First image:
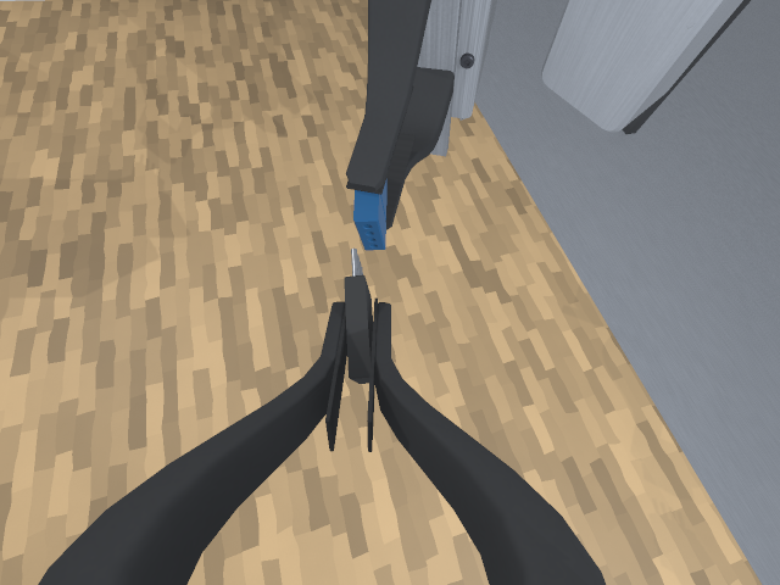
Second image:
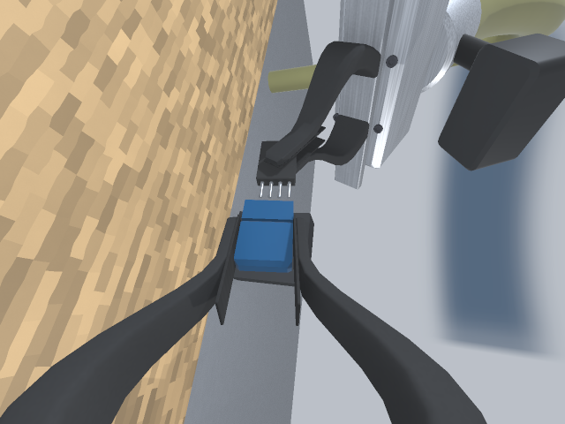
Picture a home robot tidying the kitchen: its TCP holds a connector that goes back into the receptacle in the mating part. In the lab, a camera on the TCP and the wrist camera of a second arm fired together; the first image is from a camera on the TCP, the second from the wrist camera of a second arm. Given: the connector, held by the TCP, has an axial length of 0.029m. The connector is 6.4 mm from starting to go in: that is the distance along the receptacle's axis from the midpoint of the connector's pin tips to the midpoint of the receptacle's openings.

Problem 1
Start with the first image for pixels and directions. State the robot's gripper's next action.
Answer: Tilt the connector's rear end 5.7° left, pivoting on its tip. Roll it 2.9° counterclockwise, as seen from its rear end. Move the connector 0.31 cm right and 0.05 cm to the far side. Then slide it straight in.

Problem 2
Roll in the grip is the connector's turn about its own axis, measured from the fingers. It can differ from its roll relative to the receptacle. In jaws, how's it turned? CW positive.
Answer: -3.6°

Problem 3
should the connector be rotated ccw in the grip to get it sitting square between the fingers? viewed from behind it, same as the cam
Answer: no

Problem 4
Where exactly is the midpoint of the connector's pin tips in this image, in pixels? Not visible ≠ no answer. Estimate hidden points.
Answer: [357, 259]

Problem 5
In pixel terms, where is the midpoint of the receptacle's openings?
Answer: [370, 237]

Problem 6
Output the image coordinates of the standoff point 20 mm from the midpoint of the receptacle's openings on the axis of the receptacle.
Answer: [368, 314]

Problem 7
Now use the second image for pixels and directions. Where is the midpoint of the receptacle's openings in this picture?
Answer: [269, 205]

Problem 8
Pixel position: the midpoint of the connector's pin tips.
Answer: [274, 197]

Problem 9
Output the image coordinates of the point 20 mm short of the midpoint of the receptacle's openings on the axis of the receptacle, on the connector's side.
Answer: [273, 167]

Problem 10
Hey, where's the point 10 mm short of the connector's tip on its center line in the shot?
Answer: [276, 177]

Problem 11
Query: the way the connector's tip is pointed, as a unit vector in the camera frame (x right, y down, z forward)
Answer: [-0.06, 0.83, -0.56]

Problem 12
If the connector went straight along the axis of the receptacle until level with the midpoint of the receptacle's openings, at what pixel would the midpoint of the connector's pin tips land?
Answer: [273, 210]

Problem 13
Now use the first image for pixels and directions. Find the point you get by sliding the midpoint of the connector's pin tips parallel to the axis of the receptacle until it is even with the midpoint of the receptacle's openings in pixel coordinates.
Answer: [358, 235]
